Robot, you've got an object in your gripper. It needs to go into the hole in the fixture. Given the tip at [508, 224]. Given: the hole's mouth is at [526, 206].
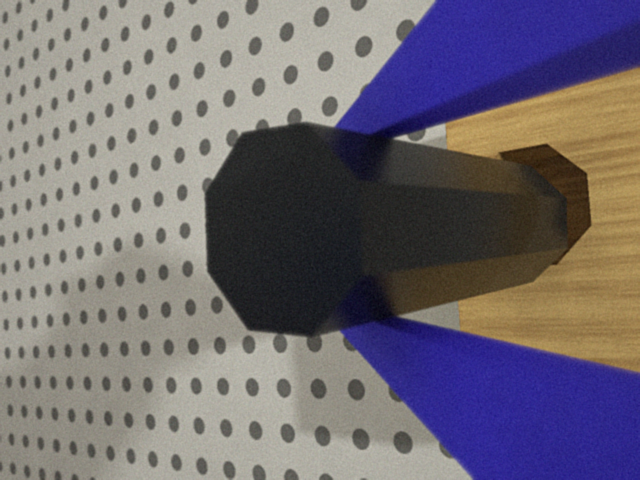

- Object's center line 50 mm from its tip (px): [419, 227]
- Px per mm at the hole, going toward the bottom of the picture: 3.6
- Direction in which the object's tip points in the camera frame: [0.60, -0.03, 0.80]
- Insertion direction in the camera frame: [0.61, 0.01, 0.80]
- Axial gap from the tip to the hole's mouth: 4.9 mm
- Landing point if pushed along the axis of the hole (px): [515, 225]

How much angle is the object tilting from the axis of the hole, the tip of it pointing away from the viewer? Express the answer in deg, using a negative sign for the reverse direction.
1

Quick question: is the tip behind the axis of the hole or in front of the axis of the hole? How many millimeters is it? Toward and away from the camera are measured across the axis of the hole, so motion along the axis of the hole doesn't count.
Behind, 2.5 mm

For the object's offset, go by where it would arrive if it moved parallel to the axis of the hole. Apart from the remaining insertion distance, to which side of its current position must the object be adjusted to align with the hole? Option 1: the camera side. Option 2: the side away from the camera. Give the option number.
1

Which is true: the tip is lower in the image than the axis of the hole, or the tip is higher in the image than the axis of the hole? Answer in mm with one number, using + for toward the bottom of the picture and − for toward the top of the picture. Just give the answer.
5.5

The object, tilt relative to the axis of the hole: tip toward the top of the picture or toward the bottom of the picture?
Up

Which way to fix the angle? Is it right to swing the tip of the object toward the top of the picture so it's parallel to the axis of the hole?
No
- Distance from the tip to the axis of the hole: 6.0 mm
